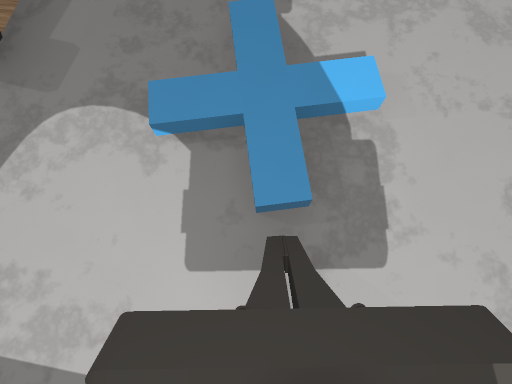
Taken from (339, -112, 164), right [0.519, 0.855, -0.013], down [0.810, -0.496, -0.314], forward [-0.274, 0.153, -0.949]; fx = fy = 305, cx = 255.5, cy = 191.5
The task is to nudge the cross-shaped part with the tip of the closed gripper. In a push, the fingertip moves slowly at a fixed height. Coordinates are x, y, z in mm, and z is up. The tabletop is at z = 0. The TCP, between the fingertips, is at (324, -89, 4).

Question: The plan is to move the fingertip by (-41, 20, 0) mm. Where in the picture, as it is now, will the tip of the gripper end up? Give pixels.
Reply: (272, 163)

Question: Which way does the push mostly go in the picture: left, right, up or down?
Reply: up

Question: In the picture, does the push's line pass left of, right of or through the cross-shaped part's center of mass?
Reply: Through it

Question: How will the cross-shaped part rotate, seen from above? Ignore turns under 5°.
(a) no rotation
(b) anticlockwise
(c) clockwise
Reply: a

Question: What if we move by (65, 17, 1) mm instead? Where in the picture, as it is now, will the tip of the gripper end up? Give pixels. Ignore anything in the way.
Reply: (387, 342)

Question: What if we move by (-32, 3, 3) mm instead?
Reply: (255, 188)

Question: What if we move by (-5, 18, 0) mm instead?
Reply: (304, 218)

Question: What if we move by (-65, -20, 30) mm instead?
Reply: (177, 138)
